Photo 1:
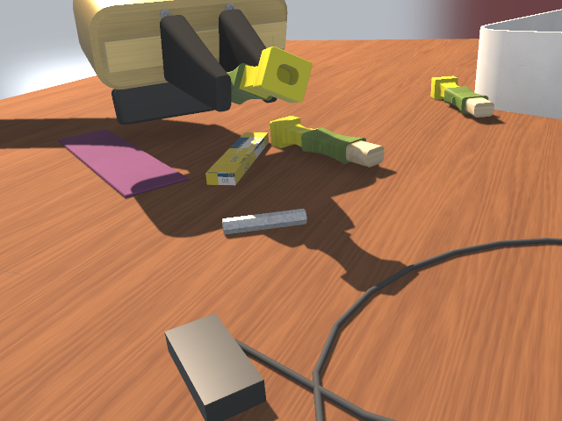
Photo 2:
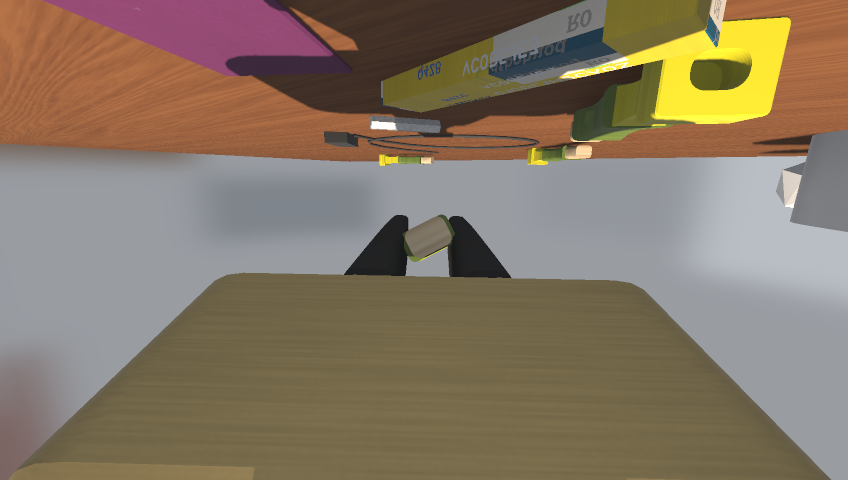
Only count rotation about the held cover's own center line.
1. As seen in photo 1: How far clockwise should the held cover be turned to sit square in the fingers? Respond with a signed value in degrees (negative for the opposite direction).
-28
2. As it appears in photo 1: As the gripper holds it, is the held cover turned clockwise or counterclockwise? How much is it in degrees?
28° clockwise
